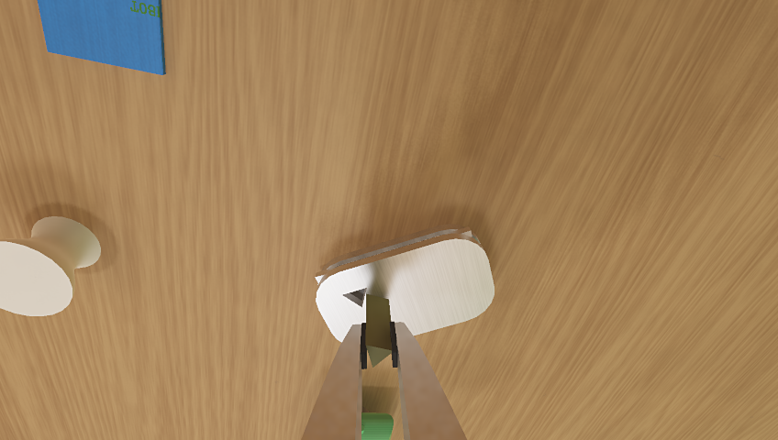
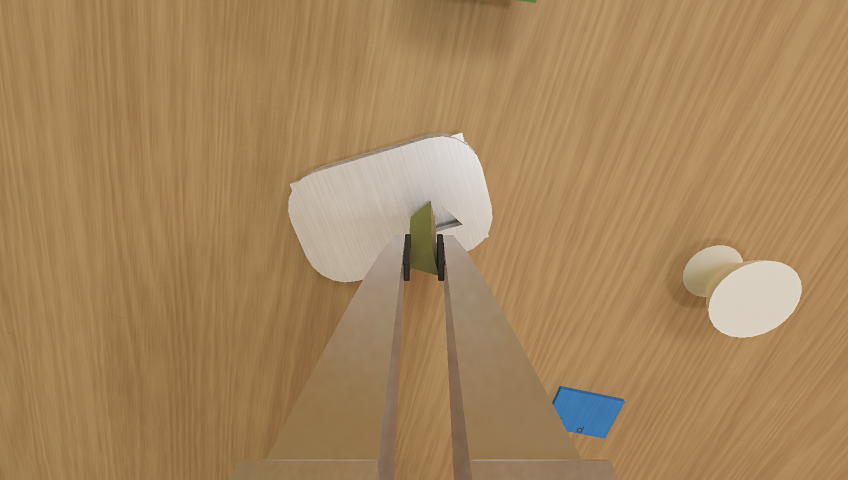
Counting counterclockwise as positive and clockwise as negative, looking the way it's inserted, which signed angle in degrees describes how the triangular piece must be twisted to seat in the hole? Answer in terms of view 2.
35°

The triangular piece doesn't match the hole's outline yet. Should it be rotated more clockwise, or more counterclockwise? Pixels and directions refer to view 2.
It should be rotated more counterclockwise.

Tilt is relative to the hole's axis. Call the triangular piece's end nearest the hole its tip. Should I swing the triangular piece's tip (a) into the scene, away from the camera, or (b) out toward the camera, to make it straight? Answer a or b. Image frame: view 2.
a

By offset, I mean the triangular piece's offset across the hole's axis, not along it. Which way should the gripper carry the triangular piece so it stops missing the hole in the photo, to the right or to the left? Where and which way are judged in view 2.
It should carry it to the right.

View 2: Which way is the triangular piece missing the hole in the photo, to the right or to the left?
It's missing it to the left.

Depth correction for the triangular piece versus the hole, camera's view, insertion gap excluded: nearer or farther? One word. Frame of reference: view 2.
farther

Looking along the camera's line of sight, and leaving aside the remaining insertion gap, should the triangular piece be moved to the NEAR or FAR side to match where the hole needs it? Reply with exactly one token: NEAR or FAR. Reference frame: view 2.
FAR
